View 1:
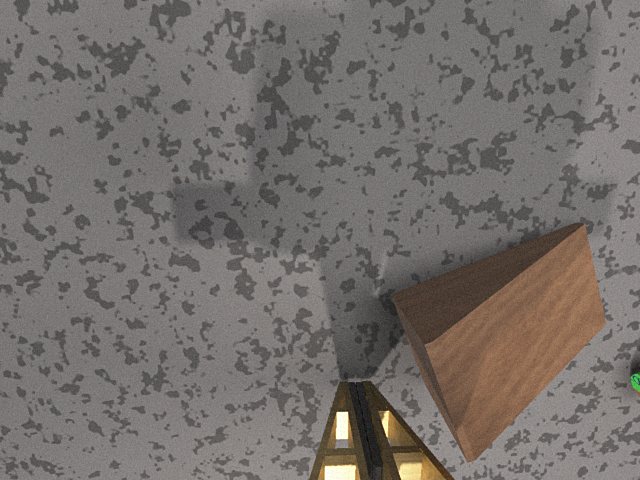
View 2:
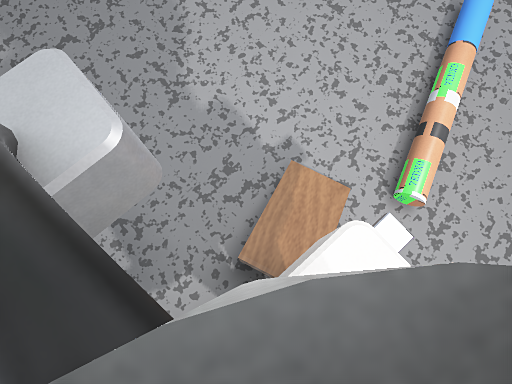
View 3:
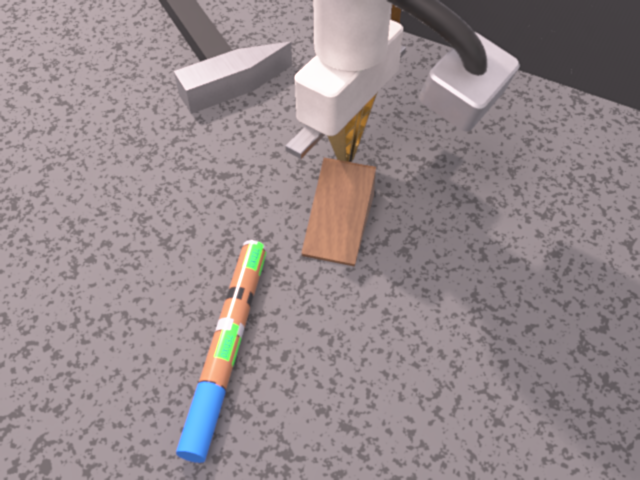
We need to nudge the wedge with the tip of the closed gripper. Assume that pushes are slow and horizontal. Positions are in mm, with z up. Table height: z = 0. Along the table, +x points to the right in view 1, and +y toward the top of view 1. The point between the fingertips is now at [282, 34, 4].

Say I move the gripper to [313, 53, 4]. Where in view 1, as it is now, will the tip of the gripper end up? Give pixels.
[453, 336]

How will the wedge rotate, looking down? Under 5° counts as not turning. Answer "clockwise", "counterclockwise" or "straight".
straight

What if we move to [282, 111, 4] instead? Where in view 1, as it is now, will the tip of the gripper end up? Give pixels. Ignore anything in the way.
[361, 145]

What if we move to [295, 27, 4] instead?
[393, 407]
